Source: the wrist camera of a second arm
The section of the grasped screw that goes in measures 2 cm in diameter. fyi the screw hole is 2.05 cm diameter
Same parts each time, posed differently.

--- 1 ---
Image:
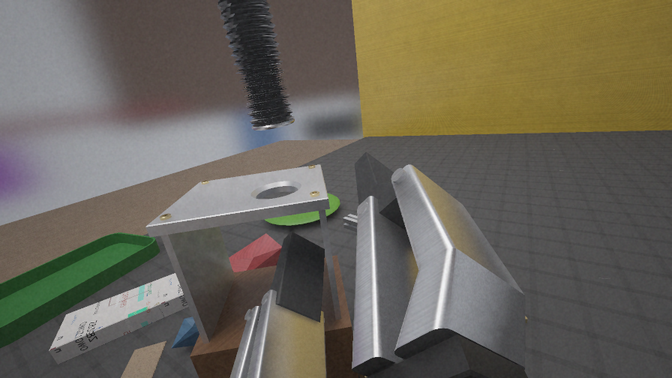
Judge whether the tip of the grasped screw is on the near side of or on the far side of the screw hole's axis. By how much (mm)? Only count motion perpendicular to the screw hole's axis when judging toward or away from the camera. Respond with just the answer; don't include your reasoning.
1.4 mm to the near side
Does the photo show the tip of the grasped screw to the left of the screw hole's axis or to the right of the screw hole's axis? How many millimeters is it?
4.7 mm right
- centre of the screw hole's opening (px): (276, 189)
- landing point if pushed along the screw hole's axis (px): (286, 188)

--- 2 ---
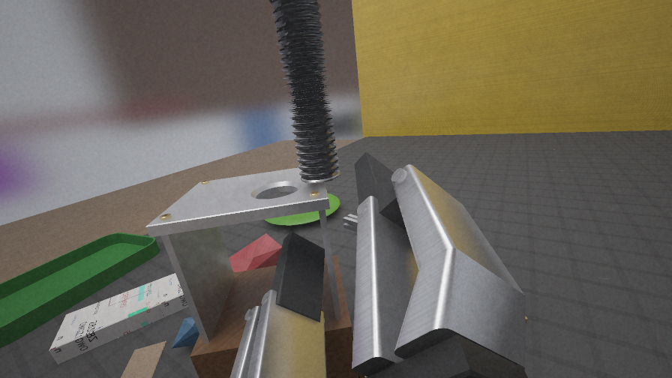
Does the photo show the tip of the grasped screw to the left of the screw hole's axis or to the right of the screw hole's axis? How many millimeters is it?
21.9 mm right
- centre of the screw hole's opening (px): (276, 189)
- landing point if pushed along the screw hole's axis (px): (321, 182)

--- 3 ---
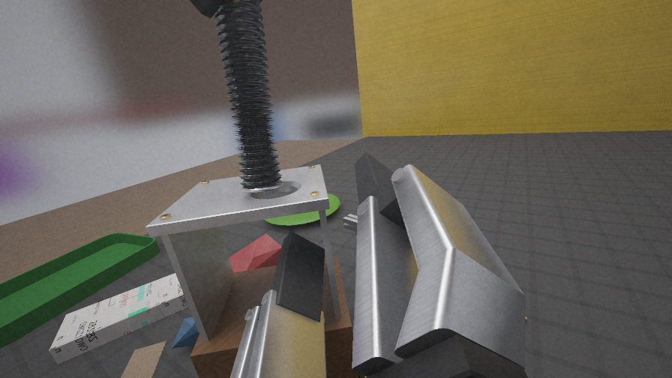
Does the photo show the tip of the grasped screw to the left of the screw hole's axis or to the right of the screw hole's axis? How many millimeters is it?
6.2 mm left
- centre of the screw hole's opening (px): (276, 189)
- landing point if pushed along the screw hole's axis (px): (263, 191)

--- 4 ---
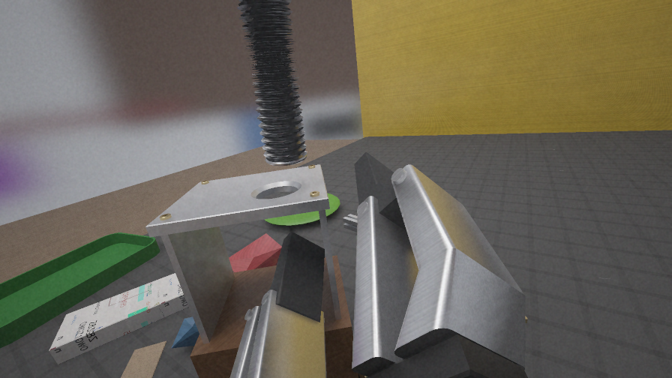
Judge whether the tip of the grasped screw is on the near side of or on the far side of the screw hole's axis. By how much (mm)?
2.0 mm to the near side
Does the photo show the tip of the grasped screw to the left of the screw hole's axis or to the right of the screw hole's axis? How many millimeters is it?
7.4 mm right
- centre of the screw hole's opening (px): (276, 189)
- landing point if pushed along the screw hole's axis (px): (291, 187)

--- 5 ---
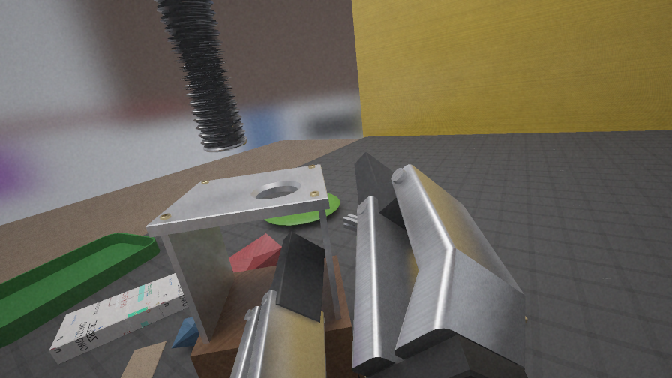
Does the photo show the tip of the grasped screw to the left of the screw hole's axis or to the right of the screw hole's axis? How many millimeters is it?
17.6 mm left
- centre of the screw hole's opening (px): (276, 189)
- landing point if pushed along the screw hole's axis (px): (238, 194)

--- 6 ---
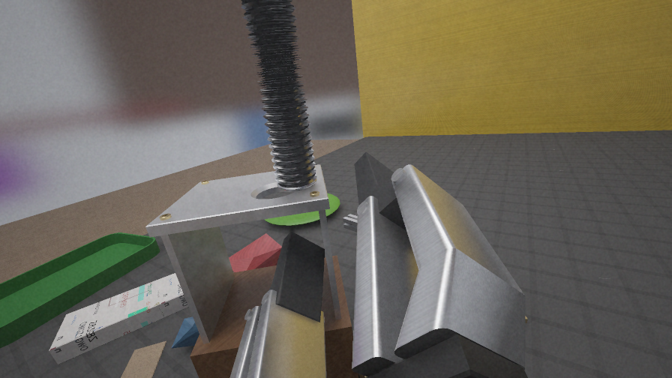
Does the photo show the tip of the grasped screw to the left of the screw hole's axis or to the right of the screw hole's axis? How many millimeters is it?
10.4 mm right
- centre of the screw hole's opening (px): (276, 189)
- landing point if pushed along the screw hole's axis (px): (298, 186)

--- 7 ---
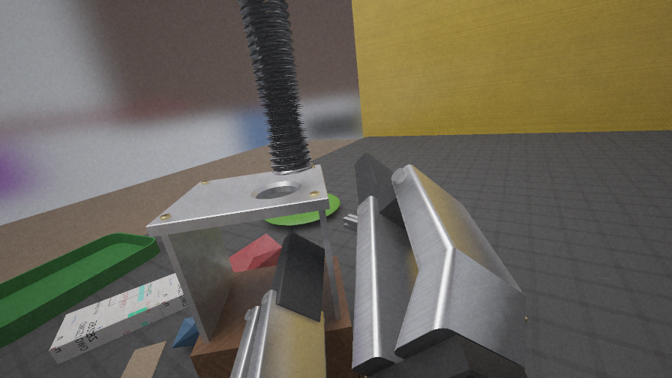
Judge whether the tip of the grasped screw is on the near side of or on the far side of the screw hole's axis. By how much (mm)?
2.8 mm to the near side
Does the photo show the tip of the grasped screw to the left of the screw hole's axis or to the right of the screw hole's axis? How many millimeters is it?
9.3 mm right
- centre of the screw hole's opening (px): (276, 189)
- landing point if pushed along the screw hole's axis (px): (296, 187)

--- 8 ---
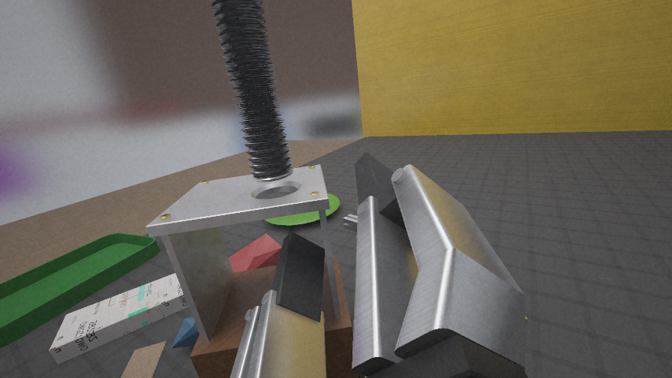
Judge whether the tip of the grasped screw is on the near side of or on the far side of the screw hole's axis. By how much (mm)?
0.0 mm
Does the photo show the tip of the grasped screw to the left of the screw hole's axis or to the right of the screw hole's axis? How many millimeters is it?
0.0 mm
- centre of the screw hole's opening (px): (276, 189)
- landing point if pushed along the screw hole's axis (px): (276, 189)
